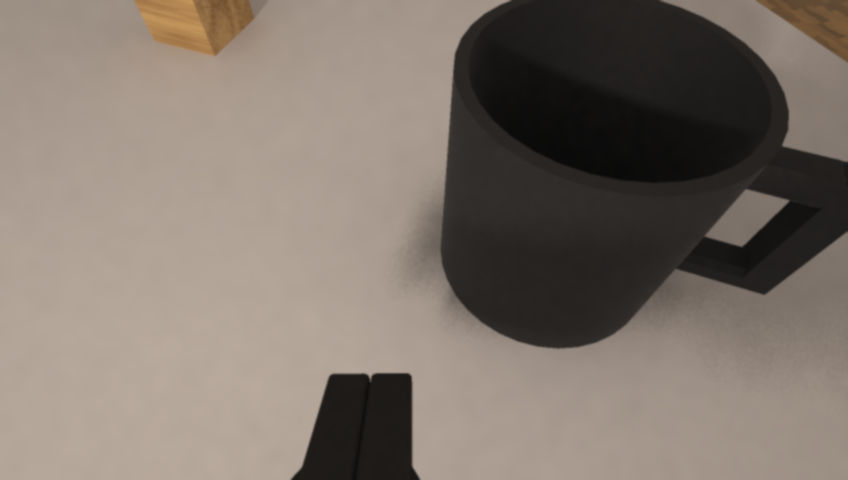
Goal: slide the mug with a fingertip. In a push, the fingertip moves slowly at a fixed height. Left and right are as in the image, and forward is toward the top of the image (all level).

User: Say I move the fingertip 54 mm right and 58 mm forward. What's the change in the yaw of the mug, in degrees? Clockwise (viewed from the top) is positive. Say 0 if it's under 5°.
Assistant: 0

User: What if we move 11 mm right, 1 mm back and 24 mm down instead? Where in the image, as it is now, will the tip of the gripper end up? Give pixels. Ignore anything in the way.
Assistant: (419, 436)

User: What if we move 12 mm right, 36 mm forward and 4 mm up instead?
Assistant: (424, 261)

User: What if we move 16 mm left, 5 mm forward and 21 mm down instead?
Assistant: (317, 407)
